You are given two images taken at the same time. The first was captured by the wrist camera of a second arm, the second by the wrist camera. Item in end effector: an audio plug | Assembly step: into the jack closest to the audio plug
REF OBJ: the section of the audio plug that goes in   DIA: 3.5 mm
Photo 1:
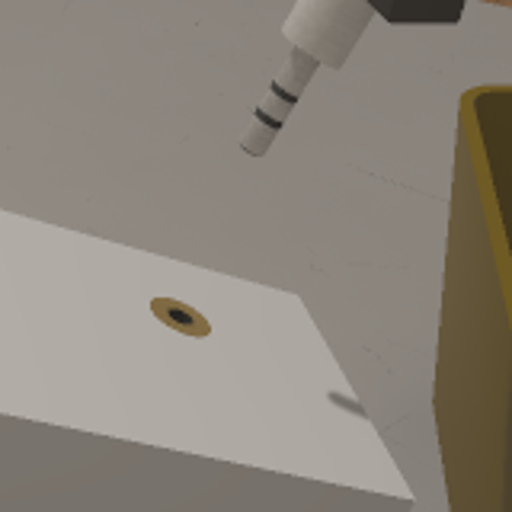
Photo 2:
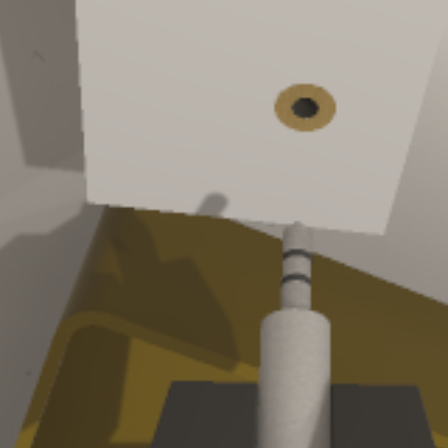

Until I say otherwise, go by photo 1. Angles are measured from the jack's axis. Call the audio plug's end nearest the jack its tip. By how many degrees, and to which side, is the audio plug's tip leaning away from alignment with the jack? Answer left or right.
5 degrees, left
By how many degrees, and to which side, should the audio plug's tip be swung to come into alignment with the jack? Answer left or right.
5 degrees, right
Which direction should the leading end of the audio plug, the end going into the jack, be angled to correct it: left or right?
right
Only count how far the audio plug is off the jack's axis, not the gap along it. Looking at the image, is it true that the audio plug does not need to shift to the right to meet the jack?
No
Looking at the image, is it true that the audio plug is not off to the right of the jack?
Yes
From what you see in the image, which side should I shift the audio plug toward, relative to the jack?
The right
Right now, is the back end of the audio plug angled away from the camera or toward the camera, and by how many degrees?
Away from the camera, 5 degrees
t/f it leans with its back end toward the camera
false
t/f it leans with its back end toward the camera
false
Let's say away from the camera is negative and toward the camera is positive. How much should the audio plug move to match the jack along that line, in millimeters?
-1.3 mm
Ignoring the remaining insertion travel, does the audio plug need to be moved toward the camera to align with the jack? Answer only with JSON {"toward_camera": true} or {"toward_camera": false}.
{"toward_camera": false}
